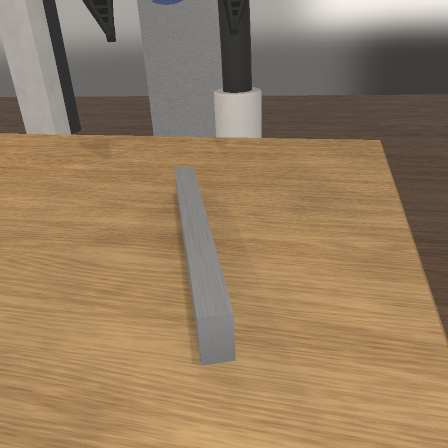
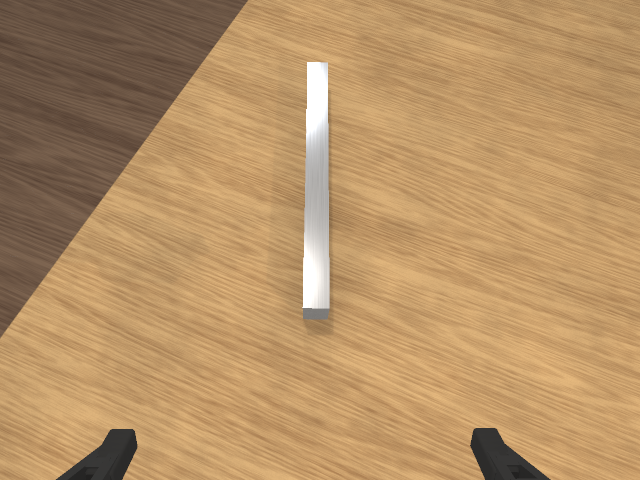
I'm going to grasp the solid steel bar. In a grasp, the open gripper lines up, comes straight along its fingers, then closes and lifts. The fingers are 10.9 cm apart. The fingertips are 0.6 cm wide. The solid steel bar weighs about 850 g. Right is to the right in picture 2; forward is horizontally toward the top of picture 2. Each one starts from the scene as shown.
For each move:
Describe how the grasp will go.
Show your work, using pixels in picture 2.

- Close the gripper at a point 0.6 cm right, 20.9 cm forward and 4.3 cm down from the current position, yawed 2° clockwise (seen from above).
Open fingertips: [233, 65] and [405, 73]
Their height above the table: 9.3 cm
Way in: clear.
Between the pads: nothing. They close 8.6 cm to the side of it.
Answer: The fingers miss it, and close on air.

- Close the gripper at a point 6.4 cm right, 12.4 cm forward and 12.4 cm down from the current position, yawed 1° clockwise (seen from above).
Open fingertips: [321, 242] and [469, 246]
Their height above the table: 1.2 cm
Way in: a finger hits the solid steel bar at [319, 262].
Answer: A finger hits the solid steel bar on the way in.

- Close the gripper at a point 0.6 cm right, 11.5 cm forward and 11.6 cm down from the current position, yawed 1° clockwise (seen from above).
Open fingertips: [238, 248] and [393, 253]
Their height above the table: 2.0 cm
Way in: clear.
The fingers overlap it by 1.7 cm from their tips.
Width at the pads: 1.7 cm
Once gripped, the pads press on it head-on.
Weight: about 850 g
Center of mass: [316, 178]
That's more twist than the pads can resist.
Answer: It swings in the fingers, since they grip too far from its center of mass.

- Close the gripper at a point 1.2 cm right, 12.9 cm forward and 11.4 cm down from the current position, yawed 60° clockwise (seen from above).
Open fingertips: [288, 174] and [367, 295]
Their height above the table: 2.2 cm
Way in: clear.
The fingers overlap it by 1.4 cm from their tips.
They meet a corner or a slope.
That's too steep for friction to hold.
Answer: It slips out of the fingers as they lift.

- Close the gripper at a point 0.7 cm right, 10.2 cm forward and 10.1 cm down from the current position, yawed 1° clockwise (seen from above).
Open fingertips: [235, 257] and [401, 262]
Their height above the table: 3.5 cm
Way in: clear.
Between the pads: nothing. They close 0.4 cm short of it.
Answer: The fingers miss it, and close on air.

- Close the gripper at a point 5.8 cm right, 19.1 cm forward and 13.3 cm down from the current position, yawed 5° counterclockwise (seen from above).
Open fingertips: [313, 178] and [445, 171]
Their height above the table: 0.2 cm
Way in: a finger hits the solid steel bar at [316, 195].
Answer: A finger hits the solid steel bar on the way in.

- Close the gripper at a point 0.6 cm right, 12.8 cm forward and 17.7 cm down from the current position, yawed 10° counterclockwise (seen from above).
Open fingertips: [251, 274] and [377, 254]
Their height above the table: -4.1 cm
Way in: a finger hits the table at [241, 316].
Answer: A finger hits the table on the way in.

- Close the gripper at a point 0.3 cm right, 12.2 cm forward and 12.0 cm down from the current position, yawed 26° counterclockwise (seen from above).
Open fingertips: [241, 274] and [378, 214]
Their height above the table: 1.6 cm
Way in: clear.
The fingers overlap it by 2.2 cm from their tips.
Width at the pads: 3.0 cm
Once gripped, the pads press on it about 30° from head-on.
Weight: about 850 g
Center of mass: [316, 178]
That's more twist than the pads can resist.
Answer: It swings in the fingers, since they grip too far from its center of mass.
